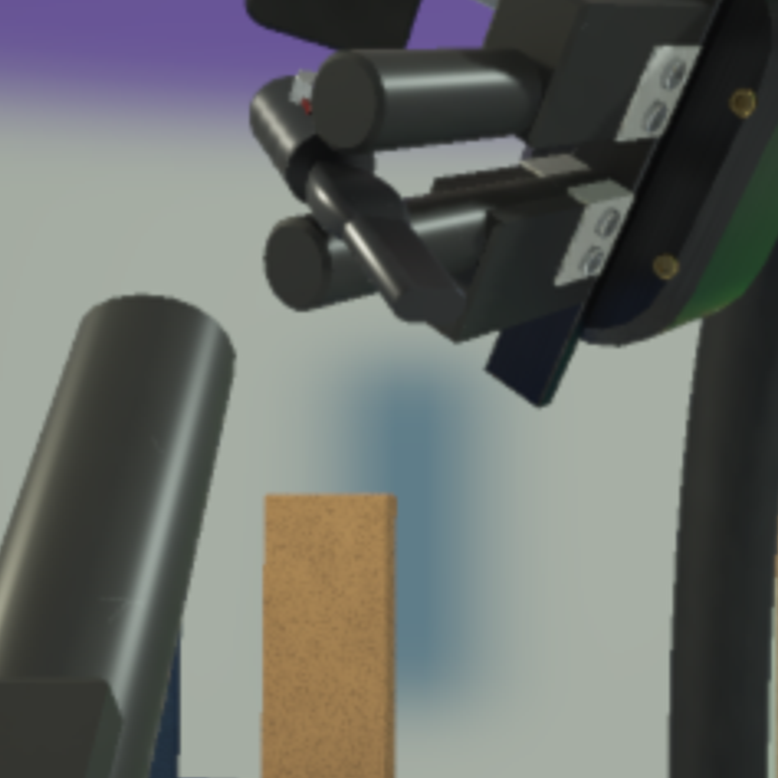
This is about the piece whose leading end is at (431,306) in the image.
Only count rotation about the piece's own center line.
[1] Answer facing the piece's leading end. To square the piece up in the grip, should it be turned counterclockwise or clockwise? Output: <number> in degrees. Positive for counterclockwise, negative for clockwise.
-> -1

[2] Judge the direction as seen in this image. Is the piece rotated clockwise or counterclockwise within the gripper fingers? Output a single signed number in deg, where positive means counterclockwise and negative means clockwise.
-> 1
